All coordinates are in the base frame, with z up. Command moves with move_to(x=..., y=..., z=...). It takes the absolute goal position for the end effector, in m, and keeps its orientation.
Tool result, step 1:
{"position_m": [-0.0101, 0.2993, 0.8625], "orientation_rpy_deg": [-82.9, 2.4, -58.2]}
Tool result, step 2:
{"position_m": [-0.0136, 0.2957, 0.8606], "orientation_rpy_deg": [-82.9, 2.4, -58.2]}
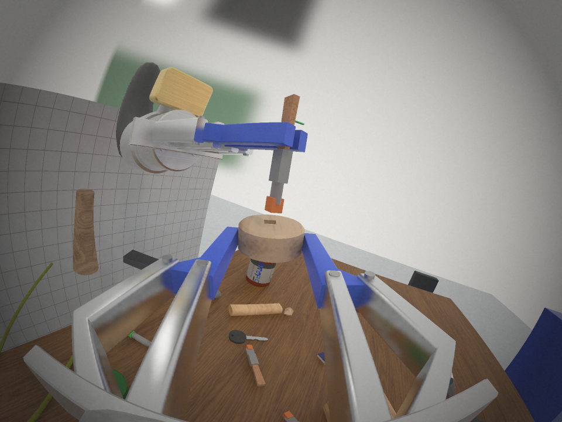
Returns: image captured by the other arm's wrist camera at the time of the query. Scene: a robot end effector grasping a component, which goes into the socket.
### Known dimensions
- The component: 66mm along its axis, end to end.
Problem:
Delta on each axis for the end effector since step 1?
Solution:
[-0.0035, -0.0036, -0.0019]

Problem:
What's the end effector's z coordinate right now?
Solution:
0.8606 m
